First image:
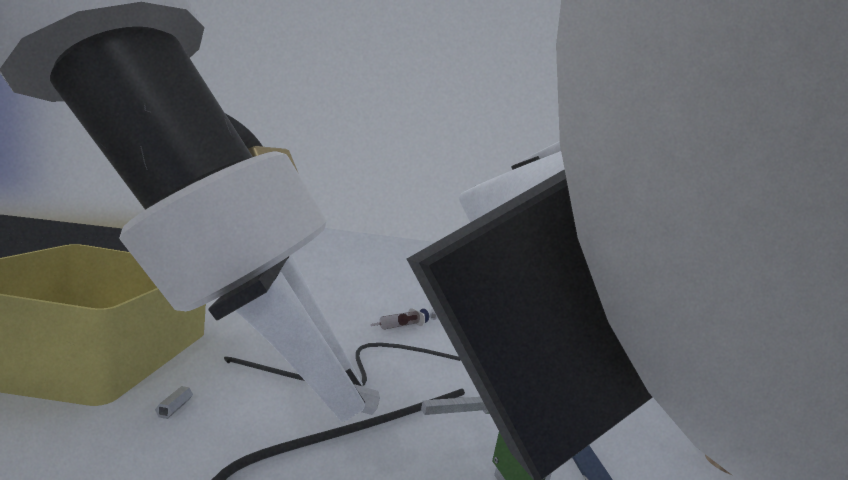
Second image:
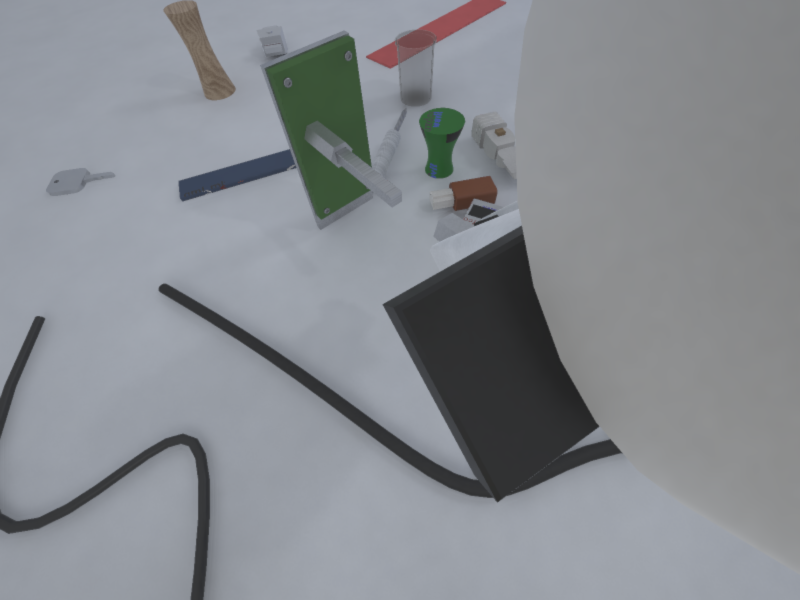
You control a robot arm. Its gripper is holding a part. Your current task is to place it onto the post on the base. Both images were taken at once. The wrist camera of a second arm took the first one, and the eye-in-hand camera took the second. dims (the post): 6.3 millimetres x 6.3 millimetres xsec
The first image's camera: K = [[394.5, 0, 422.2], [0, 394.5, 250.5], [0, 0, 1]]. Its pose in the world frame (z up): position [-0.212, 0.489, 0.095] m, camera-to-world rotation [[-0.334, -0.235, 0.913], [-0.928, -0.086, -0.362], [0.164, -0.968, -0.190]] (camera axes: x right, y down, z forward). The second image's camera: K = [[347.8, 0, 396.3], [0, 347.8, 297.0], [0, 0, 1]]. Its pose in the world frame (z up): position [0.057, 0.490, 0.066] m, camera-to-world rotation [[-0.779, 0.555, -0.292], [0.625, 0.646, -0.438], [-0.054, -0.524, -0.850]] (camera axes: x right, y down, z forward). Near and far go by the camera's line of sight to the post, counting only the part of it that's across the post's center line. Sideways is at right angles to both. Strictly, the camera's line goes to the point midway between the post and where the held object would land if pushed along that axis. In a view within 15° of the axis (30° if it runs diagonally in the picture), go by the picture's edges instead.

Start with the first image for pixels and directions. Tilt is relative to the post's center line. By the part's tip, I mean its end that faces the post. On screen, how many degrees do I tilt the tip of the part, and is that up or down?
17°, up
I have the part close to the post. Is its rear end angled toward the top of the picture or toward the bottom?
Top
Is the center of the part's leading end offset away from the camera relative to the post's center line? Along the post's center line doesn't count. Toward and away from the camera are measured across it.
no
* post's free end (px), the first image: [423, 407]
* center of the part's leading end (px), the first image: [375, 402]
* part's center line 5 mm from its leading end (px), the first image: [367, 400]
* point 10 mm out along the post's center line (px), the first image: [408, 408]
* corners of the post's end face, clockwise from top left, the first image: [422, 400], [426, 406], [424, 415], [421, 409]
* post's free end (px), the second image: [396, 199]
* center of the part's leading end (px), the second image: [446, 228]
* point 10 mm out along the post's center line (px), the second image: [411, 211]
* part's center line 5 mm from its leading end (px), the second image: [454, 233]
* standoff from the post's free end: 31.4 mm
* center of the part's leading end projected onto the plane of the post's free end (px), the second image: [396, 188]
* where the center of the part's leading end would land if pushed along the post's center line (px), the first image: [425, 399]
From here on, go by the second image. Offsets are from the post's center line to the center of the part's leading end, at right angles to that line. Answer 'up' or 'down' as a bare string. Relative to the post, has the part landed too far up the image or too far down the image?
up
